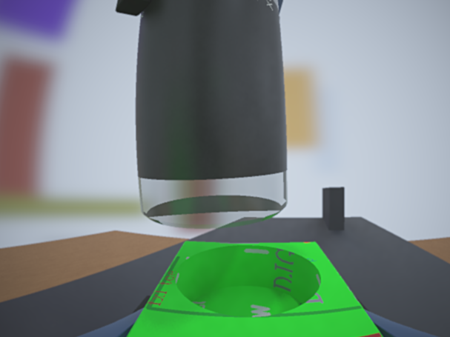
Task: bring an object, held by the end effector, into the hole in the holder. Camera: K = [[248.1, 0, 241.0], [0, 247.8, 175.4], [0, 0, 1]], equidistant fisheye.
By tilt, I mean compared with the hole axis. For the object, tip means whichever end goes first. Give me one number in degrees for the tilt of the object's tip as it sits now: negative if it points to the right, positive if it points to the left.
-2°

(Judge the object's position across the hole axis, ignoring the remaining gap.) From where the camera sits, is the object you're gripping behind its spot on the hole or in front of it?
Behind

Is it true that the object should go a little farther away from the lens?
No

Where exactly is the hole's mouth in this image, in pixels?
x=248, y=272

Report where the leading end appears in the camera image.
x=214, y=207

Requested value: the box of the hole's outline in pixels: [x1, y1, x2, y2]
[175, 245, 320, 316]

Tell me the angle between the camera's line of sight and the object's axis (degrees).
77

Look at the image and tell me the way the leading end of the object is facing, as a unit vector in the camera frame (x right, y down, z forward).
[0.03, 0.99, 0.11]

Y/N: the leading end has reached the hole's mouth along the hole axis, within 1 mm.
no

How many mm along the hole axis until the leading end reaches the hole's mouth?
27 mm

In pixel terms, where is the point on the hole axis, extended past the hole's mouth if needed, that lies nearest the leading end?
x=249, y=210

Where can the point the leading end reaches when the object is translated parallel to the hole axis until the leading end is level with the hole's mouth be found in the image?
x=215, y=267
